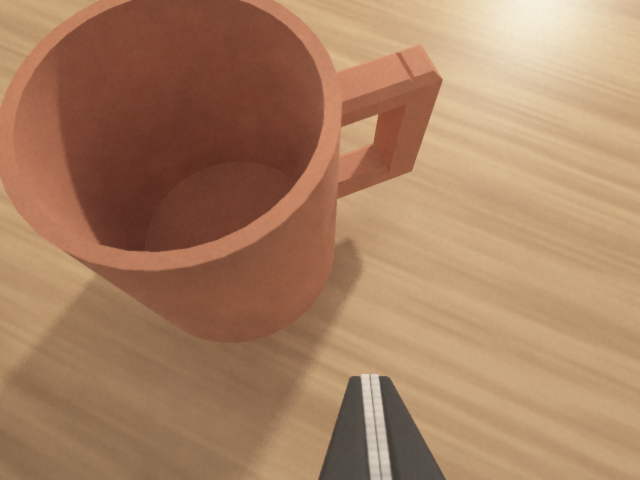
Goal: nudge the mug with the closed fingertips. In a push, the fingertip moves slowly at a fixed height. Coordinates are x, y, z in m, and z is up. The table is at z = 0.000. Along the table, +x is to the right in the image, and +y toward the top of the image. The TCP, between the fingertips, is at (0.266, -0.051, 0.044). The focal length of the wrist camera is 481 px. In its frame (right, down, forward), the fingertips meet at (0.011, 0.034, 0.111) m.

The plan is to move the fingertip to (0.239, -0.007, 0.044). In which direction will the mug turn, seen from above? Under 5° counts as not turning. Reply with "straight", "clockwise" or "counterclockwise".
straight

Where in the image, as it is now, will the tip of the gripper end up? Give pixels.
(256, 215)

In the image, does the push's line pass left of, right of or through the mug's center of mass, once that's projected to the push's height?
Through it

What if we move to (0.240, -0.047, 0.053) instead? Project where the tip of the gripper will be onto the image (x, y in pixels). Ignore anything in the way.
(251, 363)

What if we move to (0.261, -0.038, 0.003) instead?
(339, 355)

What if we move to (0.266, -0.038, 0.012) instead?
(357, 351)
